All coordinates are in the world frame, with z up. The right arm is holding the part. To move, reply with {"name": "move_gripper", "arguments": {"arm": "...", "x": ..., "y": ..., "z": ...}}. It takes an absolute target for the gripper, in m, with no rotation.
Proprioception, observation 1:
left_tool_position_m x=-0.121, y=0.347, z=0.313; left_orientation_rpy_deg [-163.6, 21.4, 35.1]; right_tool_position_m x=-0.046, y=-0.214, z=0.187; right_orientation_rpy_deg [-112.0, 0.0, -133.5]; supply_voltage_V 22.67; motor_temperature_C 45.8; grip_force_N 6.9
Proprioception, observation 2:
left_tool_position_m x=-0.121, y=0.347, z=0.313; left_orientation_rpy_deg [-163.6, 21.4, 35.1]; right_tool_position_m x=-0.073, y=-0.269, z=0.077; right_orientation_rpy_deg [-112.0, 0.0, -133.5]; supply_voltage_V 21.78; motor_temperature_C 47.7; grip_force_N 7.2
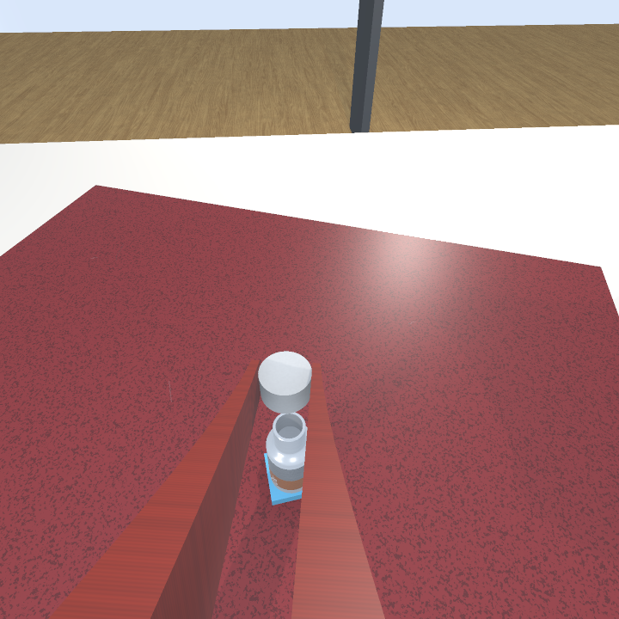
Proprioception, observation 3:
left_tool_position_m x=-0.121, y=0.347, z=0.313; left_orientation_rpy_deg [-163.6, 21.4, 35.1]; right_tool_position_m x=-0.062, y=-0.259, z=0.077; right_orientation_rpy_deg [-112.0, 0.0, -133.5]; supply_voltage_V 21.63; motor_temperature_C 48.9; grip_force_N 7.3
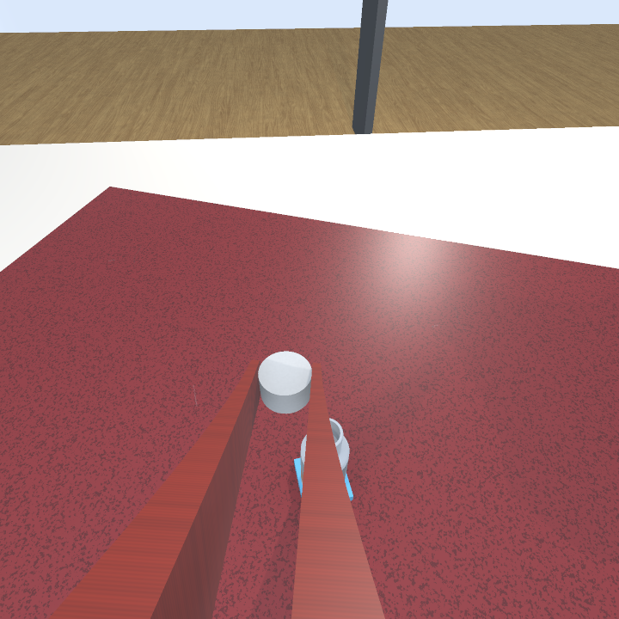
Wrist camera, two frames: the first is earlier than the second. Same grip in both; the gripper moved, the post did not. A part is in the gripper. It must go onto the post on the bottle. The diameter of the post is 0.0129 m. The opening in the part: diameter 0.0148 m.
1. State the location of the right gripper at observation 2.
x=-0.073, y=-0.269, z=0.077

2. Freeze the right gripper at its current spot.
{"name": "move_gripper", "arguments": {"arm": "right", "x": -0.062, "y": -0.259, "z": 0.077}}
